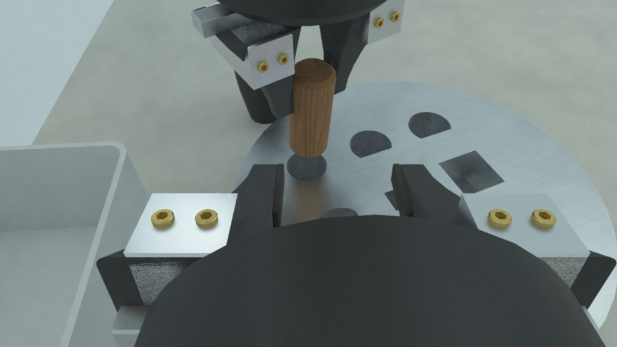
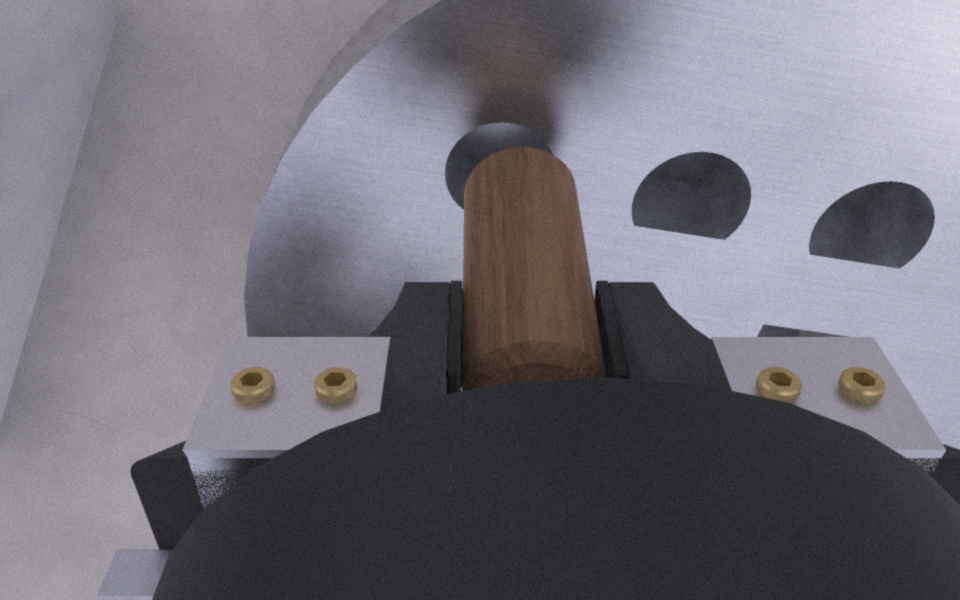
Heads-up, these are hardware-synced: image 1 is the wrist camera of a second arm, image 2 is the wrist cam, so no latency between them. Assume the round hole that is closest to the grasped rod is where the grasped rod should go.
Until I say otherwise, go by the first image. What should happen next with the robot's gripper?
Swing the grasped rod's rear end 3.0 degrees to the left and 4.5 degrees away from the viewer, pivoting on its tip. Move the grasped rod 0.9 mm to the left and 4.3 mm toward the viewer. Then slide it straight in.
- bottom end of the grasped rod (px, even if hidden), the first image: (308, 145)
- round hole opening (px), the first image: (306, 165)
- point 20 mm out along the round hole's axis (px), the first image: (306, 138)
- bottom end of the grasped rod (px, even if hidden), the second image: (519, 188)
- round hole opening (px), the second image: (500, 174)
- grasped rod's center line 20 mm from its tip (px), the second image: (525, 261)
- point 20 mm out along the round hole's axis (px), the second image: (503, 231)
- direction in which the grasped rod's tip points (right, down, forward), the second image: [0.00, -0.69, 0.72]
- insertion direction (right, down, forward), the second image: [0.00, -0.62, 0.79]
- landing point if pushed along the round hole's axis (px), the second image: (517, 159)
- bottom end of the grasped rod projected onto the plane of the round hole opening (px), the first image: (308, 159)
